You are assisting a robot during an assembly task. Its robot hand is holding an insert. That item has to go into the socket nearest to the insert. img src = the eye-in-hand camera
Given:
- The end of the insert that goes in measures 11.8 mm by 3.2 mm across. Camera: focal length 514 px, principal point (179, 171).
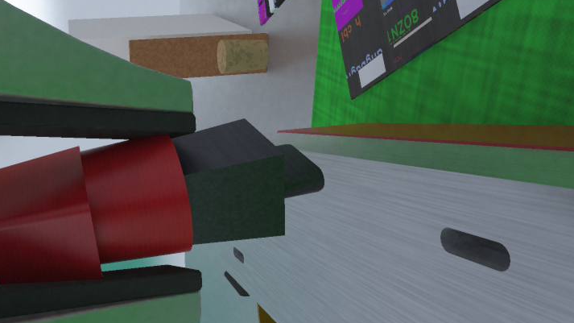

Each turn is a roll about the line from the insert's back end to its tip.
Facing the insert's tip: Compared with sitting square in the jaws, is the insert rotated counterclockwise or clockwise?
Counterclockwise
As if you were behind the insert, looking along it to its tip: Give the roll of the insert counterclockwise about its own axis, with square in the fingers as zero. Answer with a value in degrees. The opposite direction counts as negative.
-28
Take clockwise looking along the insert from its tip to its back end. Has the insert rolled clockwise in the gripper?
No
